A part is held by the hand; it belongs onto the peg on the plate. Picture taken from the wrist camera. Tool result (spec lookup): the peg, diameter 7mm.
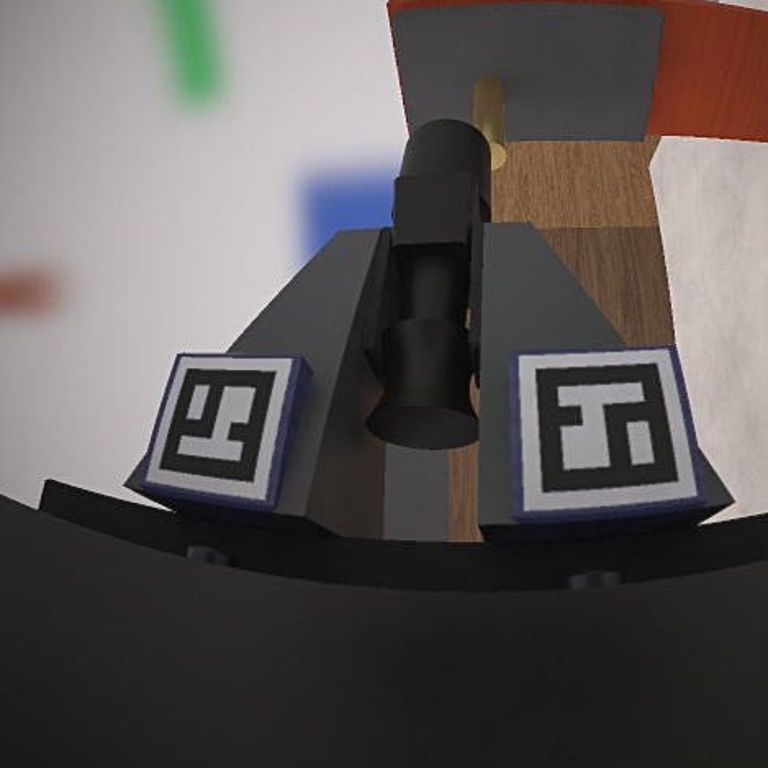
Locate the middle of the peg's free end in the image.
[488, 156]

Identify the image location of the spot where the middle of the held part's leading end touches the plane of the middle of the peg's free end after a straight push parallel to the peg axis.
[448, 152]

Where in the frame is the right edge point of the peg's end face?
[506, 157]

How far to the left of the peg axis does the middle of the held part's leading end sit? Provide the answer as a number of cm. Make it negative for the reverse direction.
0.82

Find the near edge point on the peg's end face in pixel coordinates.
[490, 142]

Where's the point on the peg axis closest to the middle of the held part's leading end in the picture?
[488, 158]

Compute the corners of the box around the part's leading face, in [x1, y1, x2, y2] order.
[405, 118, 490, 187]

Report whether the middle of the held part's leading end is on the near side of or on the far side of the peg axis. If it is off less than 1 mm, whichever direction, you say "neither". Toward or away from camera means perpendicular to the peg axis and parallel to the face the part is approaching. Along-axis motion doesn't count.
neither

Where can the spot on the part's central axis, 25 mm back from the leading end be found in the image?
[438, 244]

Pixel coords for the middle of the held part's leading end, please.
[447, 154]
